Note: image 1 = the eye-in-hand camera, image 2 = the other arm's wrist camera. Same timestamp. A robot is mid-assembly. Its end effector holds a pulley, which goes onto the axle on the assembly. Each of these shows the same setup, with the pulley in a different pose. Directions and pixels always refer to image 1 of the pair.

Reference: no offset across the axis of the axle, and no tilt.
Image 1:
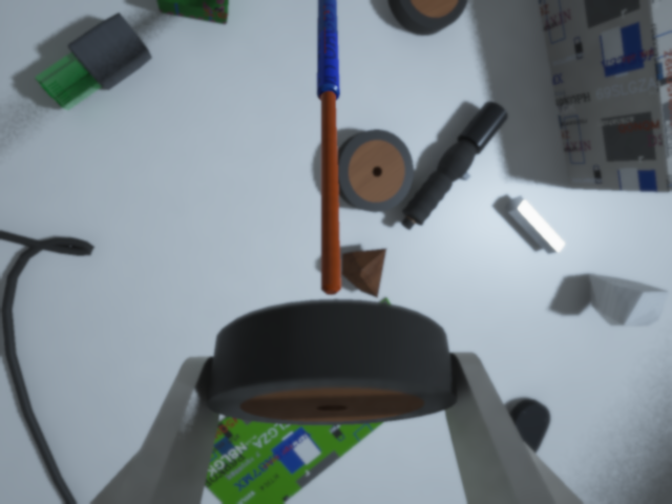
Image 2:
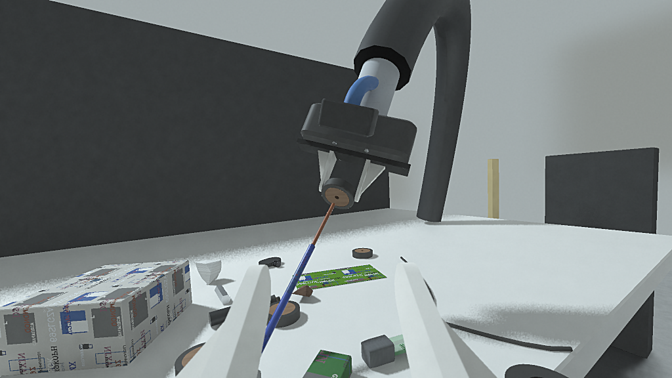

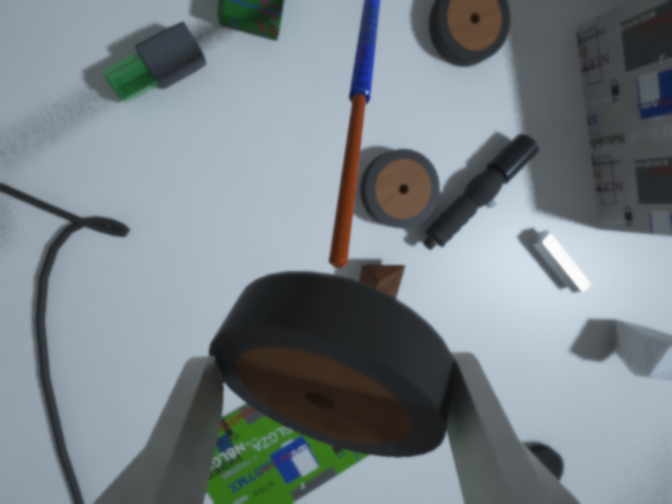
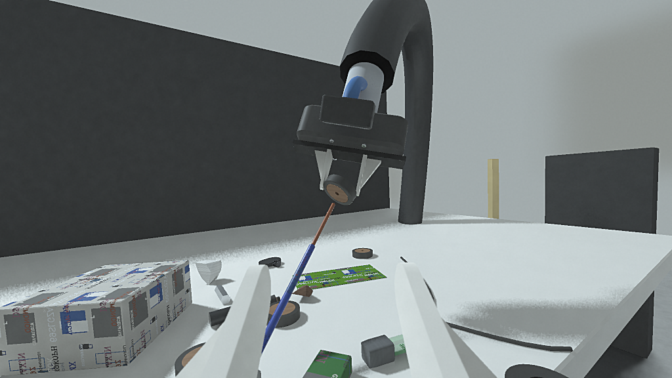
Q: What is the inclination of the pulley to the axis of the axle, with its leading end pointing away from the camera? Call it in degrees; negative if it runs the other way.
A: 7
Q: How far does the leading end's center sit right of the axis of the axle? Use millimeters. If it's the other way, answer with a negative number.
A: 2.2
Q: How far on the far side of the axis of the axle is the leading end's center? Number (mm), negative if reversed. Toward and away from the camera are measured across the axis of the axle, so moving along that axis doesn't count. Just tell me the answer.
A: 0.8

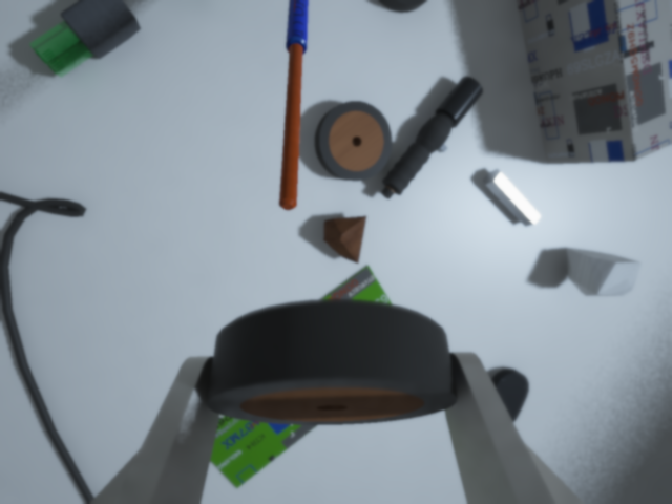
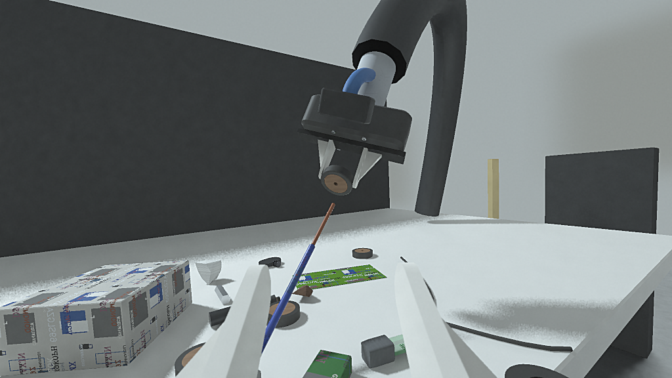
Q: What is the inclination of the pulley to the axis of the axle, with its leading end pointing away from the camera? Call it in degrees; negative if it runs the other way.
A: 0
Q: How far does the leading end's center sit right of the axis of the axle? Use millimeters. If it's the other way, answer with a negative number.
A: 8.2

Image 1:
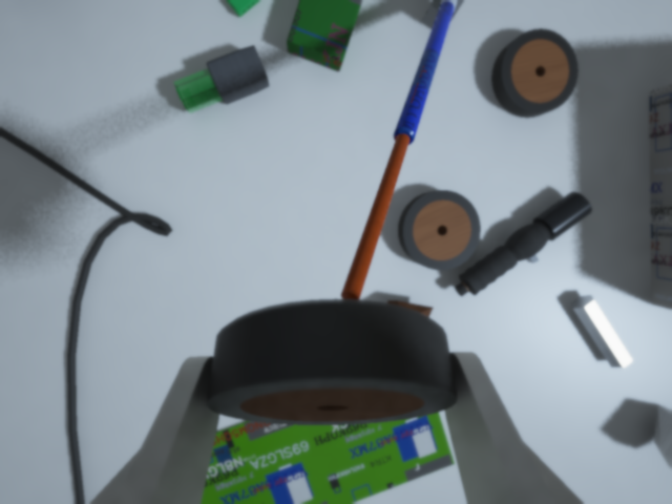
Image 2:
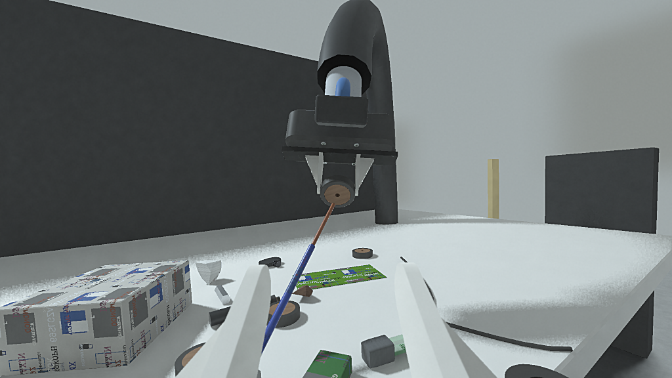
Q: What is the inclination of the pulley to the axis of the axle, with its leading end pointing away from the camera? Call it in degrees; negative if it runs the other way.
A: -6
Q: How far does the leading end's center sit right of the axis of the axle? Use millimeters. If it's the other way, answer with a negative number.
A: -0.5
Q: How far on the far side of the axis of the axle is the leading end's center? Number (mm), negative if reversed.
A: -2.5

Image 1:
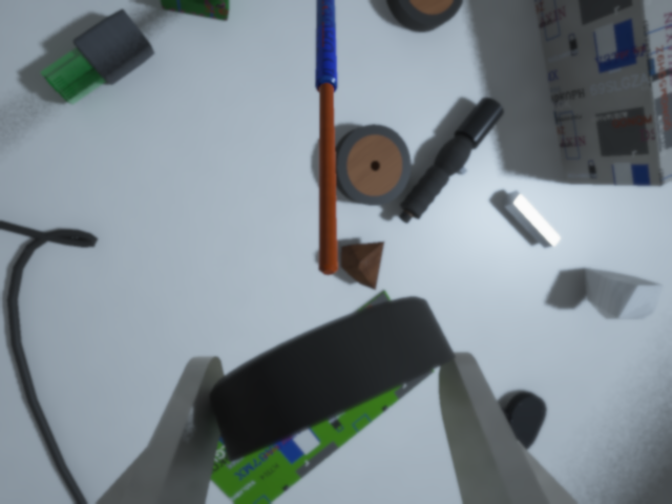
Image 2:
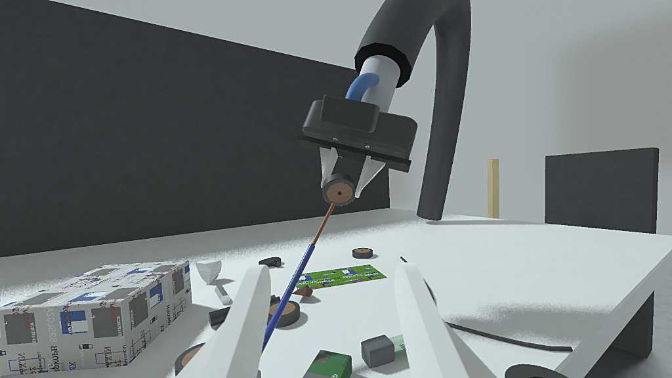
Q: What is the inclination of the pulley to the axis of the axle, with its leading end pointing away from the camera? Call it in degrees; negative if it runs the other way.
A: -10
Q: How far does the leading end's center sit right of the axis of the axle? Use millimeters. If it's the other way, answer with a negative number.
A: -1.2
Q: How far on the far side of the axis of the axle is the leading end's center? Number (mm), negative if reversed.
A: -1.7
